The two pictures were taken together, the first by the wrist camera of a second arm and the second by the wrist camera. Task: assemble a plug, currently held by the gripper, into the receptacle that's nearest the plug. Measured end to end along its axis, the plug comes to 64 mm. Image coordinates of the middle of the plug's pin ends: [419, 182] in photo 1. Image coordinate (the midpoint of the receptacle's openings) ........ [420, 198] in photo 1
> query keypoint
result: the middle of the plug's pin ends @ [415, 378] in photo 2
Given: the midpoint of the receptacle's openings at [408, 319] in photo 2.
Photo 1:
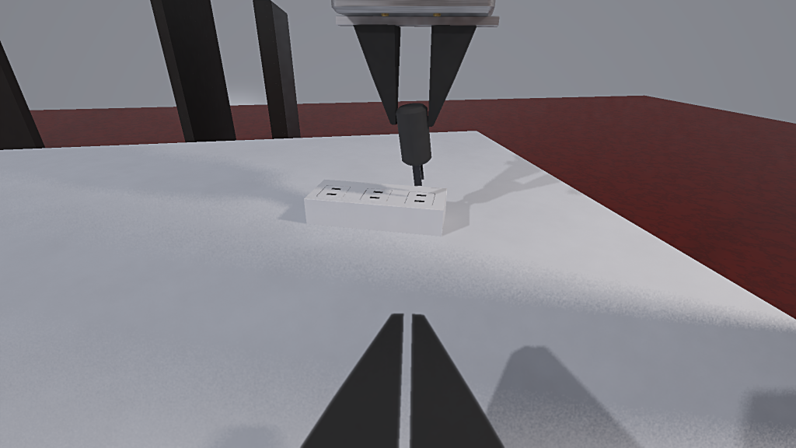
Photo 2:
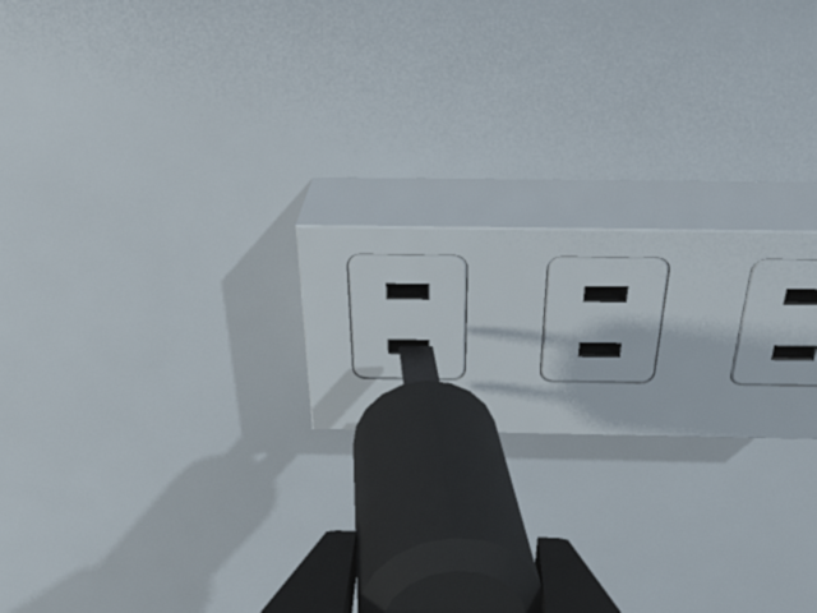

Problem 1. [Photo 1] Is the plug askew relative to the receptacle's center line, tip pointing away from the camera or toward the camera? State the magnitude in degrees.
away, 4°
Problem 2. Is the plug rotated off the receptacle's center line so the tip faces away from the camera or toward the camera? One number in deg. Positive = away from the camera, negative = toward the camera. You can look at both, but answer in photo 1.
4
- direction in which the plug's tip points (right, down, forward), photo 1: [0.13, 0.86, 0.49]
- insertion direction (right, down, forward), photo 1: [-0.01, 0.89, 0.45]
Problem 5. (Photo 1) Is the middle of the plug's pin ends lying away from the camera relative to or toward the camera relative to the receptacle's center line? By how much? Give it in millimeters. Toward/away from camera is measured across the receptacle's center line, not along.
away, 6.2 mm
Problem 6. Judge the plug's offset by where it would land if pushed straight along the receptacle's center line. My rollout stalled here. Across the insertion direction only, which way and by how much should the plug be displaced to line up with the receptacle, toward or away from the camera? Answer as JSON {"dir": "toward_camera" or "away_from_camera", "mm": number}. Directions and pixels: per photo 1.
{"dir": "toward_camera", "mm": 6.2}
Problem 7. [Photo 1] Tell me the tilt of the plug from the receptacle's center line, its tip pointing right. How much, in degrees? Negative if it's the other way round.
8
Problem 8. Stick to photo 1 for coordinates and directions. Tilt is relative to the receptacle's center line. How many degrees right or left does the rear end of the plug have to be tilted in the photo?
8° right.
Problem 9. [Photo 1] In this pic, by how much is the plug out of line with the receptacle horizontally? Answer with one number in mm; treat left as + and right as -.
+1.3 mm
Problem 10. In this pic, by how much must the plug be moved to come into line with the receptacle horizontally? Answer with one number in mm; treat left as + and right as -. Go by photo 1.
-1.3 mm
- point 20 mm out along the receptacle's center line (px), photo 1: [421, 175]
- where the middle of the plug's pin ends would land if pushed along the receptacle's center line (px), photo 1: [418, 195]
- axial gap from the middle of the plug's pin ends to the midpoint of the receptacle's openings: 11.6 mm
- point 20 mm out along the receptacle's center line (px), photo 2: [402, 377]
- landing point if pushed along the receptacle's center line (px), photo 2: [418, 345]
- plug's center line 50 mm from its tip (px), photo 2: [442, 555]
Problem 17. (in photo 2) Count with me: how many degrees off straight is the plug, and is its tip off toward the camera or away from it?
5 degrees, away from the camera.
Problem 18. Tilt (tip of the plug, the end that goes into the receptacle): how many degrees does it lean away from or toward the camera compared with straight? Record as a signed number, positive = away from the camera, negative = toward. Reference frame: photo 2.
5°
